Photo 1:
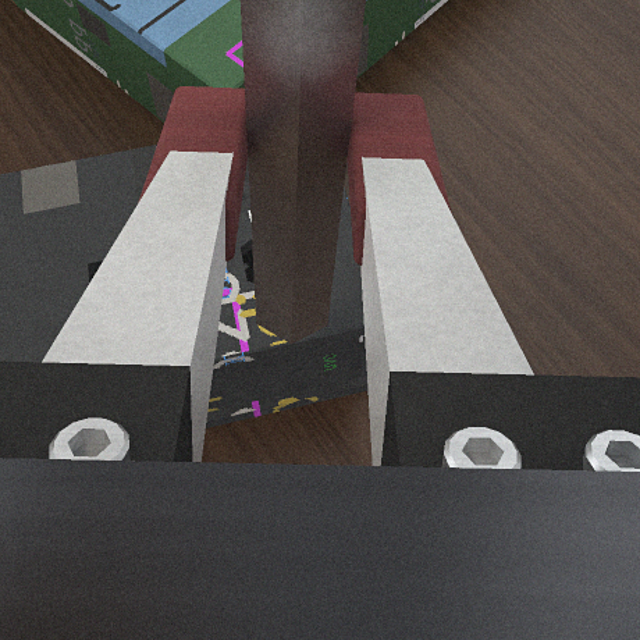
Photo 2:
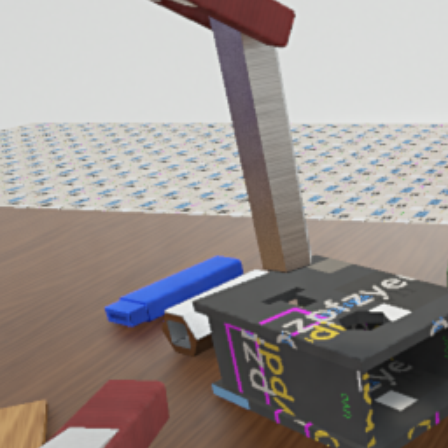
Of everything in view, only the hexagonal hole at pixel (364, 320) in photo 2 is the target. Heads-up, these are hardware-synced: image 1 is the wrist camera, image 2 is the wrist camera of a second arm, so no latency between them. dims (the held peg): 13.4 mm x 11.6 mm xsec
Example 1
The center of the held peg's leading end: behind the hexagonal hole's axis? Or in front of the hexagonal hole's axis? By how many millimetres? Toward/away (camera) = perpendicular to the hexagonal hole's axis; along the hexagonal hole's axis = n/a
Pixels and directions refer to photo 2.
In front, 14 mm
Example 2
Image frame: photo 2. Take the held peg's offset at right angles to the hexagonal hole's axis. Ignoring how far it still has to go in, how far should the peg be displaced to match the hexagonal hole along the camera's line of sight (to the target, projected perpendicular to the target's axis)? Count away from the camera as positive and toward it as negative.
+14 mm
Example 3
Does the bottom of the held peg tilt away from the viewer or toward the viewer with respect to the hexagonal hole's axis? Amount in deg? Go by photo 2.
Away, 4.1 deg
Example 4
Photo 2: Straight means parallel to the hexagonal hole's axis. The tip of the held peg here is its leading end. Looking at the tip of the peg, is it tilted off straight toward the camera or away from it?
Away
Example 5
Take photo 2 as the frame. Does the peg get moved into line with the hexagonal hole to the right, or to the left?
right
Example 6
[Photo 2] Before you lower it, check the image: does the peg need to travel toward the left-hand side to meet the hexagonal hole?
No
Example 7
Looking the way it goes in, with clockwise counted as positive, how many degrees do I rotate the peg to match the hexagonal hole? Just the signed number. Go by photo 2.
-13.9
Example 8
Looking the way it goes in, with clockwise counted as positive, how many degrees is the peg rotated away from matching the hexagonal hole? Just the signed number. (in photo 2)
+13.9
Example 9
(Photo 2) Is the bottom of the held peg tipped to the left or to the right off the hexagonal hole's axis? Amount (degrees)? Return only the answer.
Right, 1.4 deg
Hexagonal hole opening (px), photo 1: (277, 257)
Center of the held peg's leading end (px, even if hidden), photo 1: (292, 307)
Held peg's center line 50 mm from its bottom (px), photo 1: (298, 142)
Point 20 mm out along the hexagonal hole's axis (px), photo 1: (271, 203)
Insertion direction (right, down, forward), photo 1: [0.00, 0.58, 0.81]
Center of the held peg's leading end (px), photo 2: (288, 263)
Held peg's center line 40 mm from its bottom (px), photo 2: (254, 85)
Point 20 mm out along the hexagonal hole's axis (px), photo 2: (356, 250)
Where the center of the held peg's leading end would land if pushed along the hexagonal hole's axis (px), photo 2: (301, 348)
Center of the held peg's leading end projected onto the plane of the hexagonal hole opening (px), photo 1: (297, 363)
